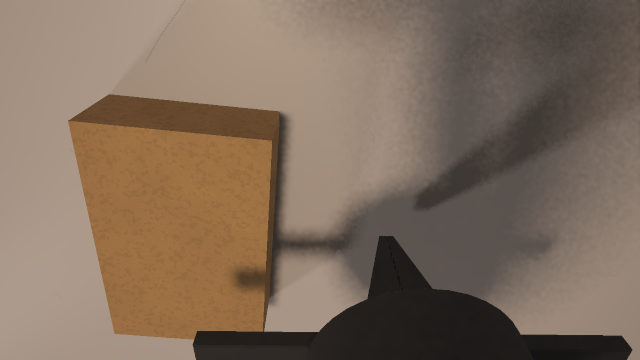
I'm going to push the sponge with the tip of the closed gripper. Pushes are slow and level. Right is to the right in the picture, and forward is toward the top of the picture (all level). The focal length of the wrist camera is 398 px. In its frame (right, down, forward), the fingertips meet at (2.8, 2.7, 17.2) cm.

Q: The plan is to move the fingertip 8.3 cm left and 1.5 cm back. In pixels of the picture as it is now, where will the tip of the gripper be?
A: (197, 267)

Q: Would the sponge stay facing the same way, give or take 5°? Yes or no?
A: No
